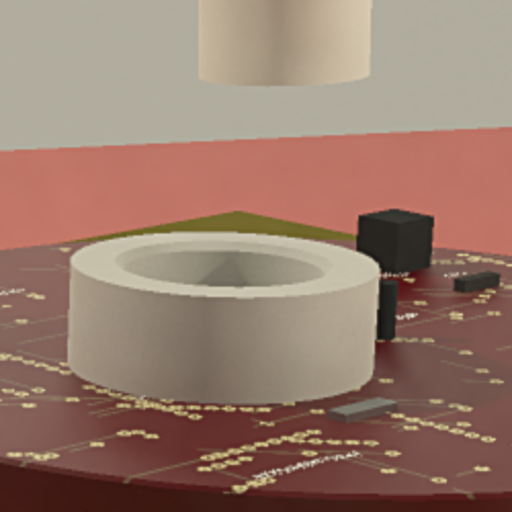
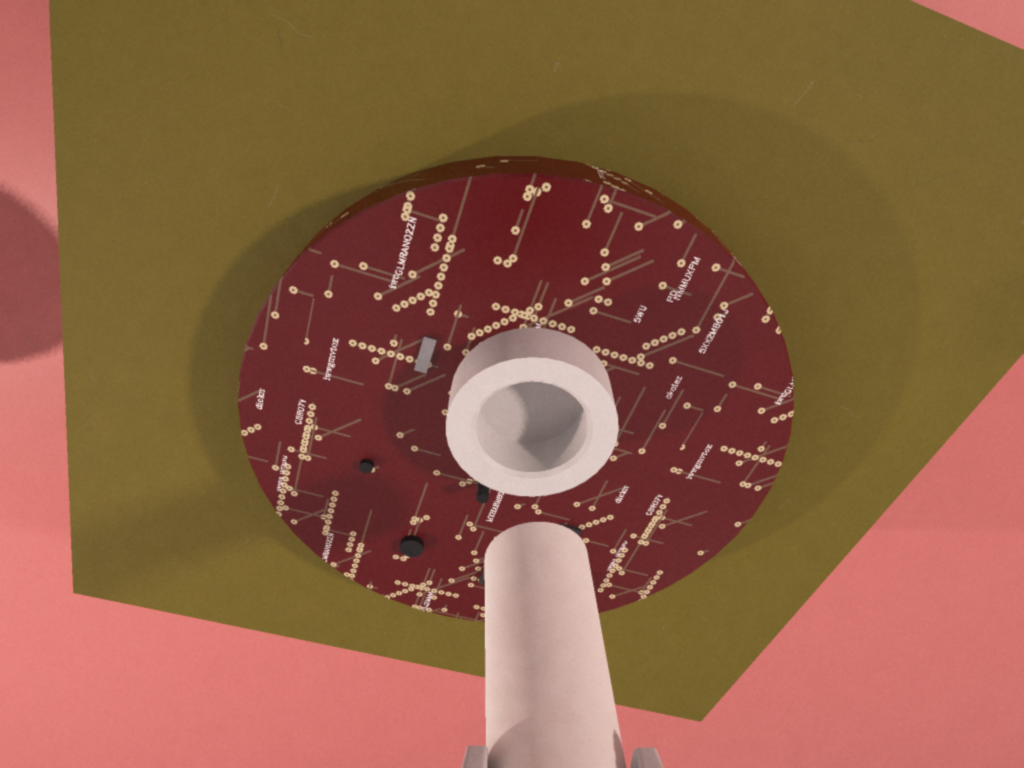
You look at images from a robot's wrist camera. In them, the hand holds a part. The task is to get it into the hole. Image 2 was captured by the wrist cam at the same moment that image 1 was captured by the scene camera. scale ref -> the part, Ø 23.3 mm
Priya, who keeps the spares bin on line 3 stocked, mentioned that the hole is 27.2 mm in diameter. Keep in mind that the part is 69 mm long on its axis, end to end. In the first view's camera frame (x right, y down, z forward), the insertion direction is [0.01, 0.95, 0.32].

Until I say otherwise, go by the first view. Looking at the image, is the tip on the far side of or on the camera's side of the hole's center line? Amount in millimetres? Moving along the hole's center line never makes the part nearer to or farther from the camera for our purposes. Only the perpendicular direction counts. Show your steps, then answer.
The first view: tip at [283, 75], hole at [223, 263]
The second view: tip at [536, 559], hole at [531, 431]
Let g be the gap along the axis, d the offset away from the first view's camera, and s the offset to the right in the first view
s ≈ 6.7 mm
In the first view it looks 26.2 mm out along the axis: 0.98 g + 0.21 d = 26.2
In the second view it looks 28.8 mm out along the axis: 0.6 g + 0.75 d + 0.29 s = 28.8
Solving: g = 23.0 mm, d = 17.4 mm
So: 17.4 mm to the far side

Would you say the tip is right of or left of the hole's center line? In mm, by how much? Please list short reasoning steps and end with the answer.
Tip at [283, 75], hole at [223, 263]
Gap along the axis ≈ 23.0 mm
Pushed straight in, it lands at [274, 238]
Its miss has a component of 49.1 px right
Scale that way ≈ 7.33 px/mm
Offset = 49.1 / 7.33 = 6.7 mm
So: 6.7 mm right
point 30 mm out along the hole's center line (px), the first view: [235, 41]
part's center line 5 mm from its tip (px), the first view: [284, 38]
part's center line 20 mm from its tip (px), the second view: [543, 635]
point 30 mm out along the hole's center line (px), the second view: [534, 521]
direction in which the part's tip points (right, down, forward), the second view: [-0.04, -0.54, 0.84]
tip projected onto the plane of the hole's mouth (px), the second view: [533, 490]
